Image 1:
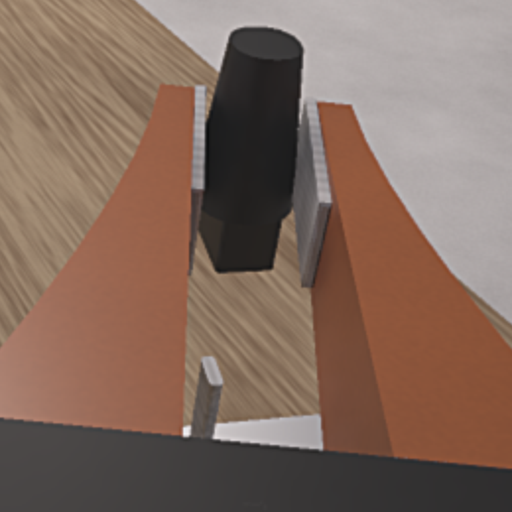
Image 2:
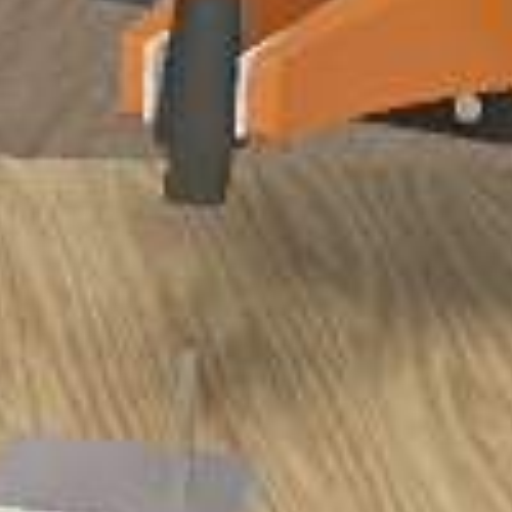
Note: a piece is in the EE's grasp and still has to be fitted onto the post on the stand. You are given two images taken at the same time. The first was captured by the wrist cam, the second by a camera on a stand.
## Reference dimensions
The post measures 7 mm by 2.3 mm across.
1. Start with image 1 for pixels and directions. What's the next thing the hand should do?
It's lined up and straight, so slide it straight on.

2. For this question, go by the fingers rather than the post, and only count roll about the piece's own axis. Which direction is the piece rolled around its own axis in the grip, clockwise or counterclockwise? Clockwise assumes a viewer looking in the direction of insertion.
Counterclockwise
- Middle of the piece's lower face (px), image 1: (232, 246)
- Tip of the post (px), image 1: (212, 370)
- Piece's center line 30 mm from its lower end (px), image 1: (262, 64)
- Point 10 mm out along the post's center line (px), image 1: (219, 323)
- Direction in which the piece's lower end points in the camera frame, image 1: [-0.10, 0.81, 0.57]
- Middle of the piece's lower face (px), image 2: (197, 193)
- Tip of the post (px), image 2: (189, 344)
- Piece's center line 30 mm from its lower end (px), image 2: (207, 9)
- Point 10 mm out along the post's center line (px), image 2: (192, 284)
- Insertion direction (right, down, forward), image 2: [-0.02, 0.98, 0.21]
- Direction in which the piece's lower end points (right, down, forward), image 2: [-0.01, 0.98, 0.21]
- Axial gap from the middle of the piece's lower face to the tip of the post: 25.0 mm
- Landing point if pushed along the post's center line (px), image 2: (188, 344)
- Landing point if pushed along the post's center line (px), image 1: (212, 369)
